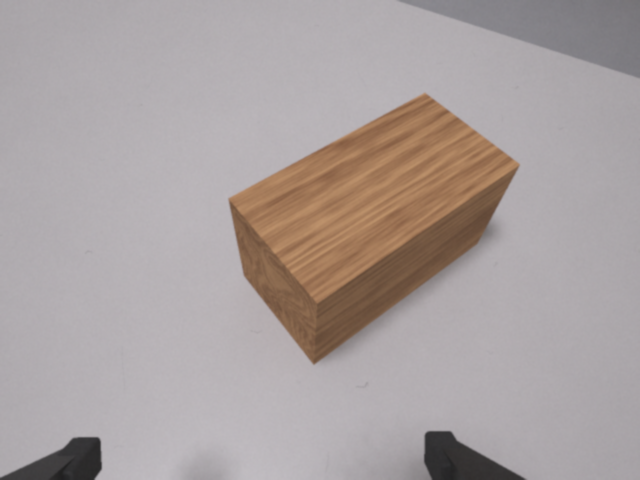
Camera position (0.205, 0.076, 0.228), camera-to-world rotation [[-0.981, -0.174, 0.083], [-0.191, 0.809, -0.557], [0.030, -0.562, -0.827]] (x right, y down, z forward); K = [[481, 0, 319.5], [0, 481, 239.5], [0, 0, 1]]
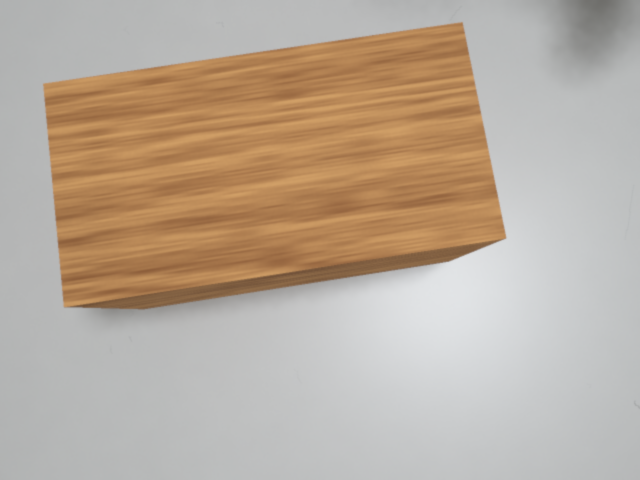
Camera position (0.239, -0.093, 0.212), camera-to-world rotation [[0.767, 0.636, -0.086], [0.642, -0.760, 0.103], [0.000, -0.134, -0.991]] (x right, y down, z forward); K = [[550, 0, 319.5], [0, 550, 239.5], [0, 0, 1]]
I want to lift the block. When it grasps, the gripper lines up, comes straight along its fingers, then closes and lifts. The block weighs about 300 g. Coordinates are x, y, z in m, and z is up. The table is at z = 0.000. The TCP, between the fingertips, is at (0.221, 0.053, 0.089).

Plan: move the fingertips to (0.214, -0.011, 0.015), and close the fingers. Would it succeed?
No

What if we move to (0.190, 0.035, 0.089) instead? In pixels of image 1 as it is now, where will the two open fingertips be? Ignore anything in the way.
(234, 407) and (535, 403)
